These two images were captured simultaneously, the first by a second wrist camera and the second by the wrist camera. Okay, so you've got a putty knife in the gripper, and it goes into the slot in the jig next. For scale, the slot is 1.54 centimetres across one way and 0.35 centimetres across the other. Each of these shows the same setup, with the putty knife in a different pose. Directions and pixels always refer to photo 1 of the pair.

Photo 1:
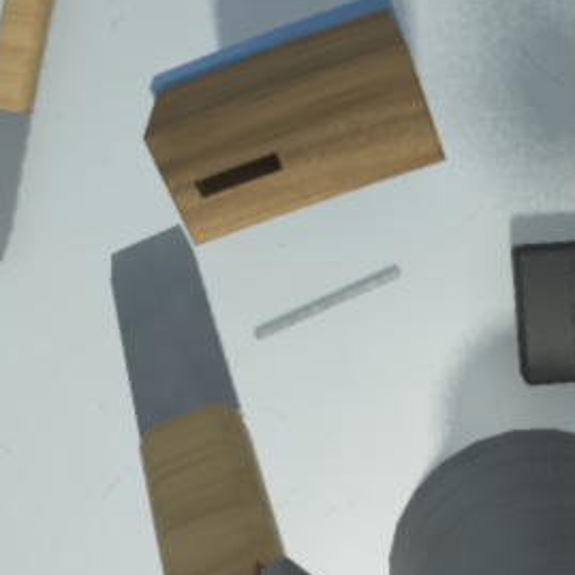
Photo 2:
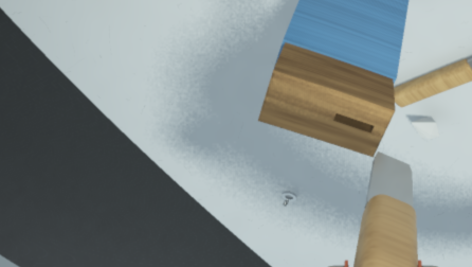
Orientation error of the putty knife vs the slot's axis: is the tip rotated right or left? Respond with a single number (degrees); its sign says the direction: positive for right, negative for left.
-14
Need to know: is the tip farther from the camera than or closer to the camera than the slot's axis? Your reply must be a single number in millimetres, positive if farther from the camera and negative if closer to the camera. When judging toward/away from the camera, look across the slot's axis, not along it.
7.8
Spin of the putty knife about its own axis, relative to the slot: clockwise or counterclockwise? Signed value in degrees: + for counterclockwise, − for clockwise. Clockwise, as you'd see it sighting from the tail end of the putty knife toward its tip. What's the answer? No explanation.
-1
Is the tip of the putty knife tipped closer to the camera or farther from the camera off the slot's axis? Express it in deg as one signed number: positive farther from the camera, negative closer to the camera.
-7

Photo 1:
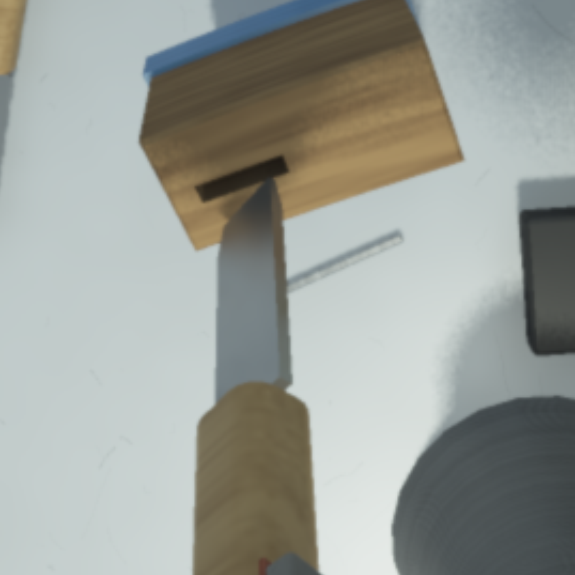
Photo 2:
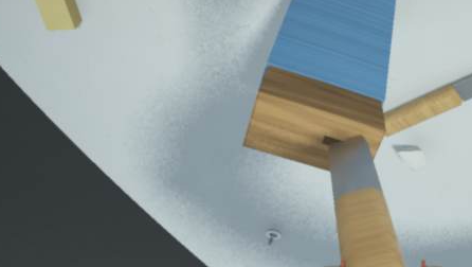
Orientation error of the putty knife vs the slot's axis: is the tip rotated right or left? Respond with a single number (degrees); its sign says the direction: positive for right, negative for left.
0
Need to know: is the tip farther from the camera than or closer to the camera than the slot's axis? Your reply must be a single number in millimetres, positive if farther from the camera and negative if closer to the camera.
3.1
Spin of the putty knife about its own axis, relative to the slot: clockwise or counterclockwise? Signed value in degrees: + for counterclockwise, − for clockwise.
31
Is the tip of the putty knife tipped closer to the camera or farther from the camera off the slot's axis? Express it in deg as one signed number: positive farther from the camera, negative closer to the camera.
-7

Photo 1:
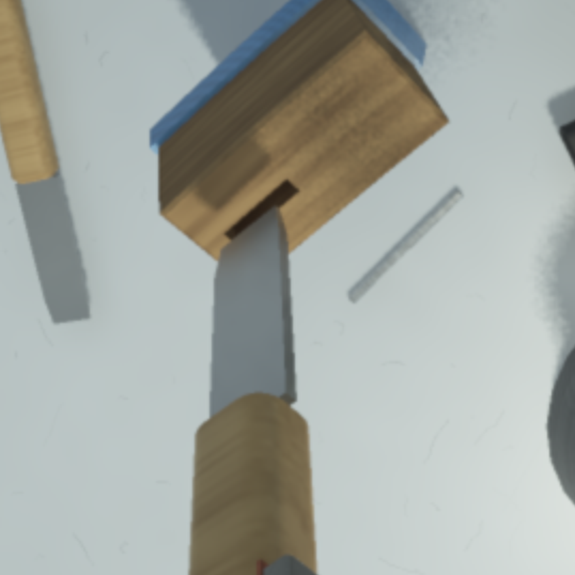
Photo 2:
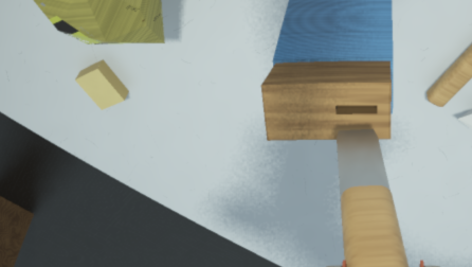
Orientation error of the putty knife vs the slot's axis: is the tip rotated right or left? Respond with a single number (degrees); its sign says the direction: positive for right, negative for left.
5
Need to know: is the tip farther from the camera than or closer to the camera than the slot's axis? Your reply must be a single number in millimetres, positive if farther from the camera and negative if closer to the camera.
-3.0
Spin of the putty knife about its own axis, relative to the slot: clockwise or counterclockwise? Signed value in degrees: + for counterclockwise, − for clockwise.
0
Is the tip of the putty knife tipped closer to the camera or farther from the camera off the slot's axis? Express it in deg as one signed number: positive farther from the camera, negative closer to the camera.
-4

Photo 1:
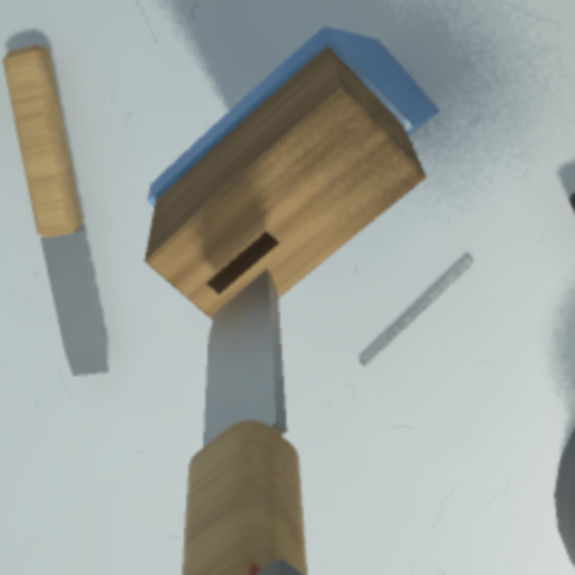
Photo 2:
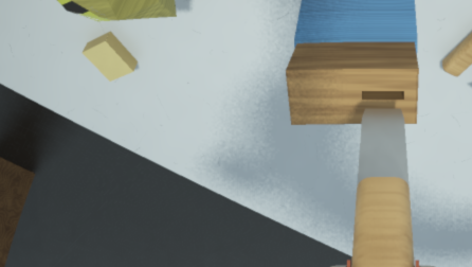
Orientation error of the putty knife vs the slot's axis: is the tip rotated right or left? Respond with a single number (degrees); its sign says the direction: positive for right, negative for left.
0
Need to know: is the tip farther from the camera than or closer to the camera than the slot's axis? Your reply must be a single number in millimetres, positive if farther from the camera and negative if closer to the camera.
0.0
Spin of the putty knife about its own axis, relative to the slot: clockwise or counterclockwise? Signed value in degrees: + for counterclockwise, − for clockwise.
0
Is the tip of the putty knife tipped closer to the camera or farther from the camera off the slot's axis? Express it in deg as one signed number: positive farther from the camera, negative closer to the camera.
0

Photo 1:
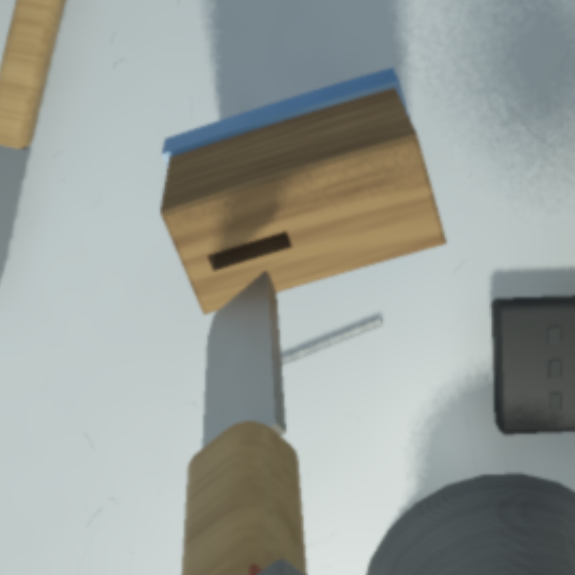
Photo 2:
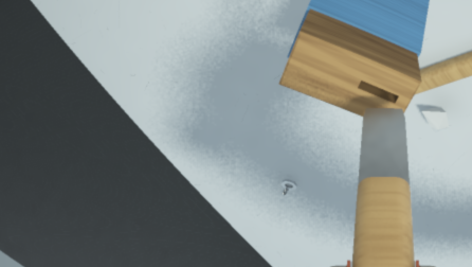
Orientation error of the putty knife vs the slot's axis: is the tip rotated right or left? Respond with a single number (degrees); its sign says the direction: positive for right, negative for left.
0
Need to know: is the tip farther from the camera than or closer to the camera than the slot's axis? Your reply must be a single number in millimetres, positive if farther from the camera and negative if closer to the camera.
1.5
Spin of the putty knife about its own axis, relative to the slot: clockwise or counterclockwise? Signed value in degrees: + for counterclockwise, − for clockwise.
25
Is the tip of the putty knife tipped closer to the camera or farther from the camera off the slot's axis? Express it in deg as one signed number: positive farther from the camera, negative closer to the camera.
0

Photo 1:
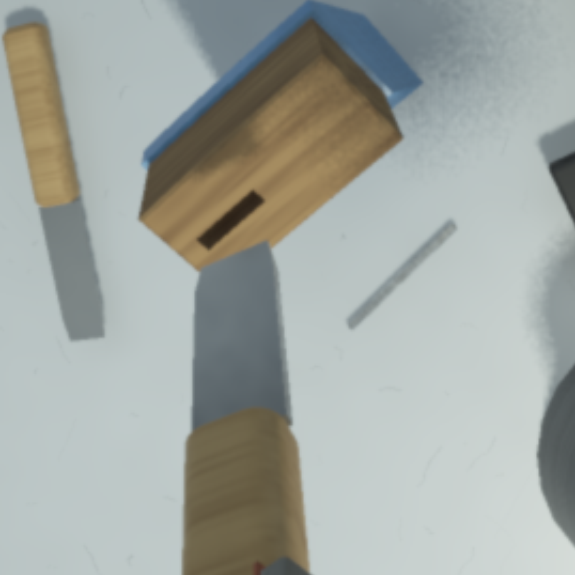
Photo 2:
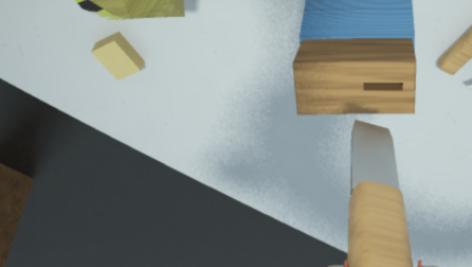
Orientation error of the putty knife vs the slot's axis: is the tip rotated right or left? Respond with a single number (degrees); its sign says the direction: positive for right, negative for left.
-1
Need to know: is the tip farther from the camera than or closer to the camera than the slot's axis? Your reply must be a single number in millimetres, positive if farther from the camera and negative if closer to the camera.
-5.3
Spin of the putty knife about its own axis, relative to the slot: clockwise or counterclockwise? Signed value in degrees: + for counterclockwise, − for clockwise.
-18
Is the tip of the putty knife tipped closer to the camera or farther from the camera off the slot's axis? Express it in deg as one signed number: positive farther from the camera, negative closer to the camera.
-4
